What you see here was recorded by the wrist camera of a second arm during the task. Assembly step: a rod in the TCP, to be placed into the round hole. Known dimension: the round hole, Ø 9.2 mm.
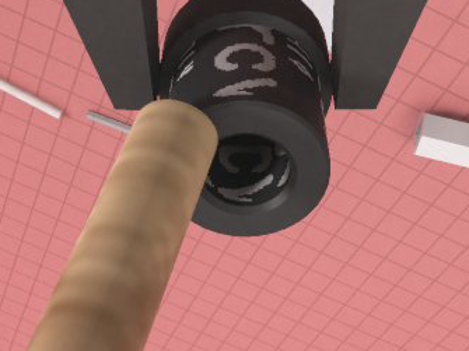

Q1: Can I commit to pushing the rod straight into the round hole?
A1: No. Swing the rod's back end 12° to the right and 7° toward the viewer, pivoting on its tip. Shift the rod 7.0 mm to the right and 5.4 mm away from the viewer. Then guide it straight in.
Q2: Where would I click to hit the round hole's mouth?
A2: (245, 175)
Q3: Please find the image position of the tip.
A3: (176, 133)
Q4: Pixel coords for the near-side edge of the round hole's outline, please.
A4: (248, 138)
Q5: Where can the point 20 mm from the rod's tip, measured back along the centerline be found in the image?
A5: (108, 295)
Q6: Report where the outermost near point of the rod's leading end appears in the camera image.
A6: (175, 100)
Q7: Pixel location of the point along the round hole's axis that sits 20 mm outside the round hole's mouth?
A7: (245, 322)
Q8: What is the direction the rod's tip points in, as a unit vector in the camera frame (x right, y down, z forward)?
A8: [0.21, -0.71, 0.67]
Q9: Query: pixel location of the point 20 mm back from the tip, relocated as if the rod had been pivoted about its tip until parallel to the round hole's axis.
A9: (159, 280)
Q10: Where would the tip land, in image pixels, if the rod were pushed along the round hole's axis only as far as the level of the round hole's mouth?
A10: (177, 126)
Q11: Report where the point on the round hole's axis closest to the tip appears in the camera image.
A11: (245, 182)
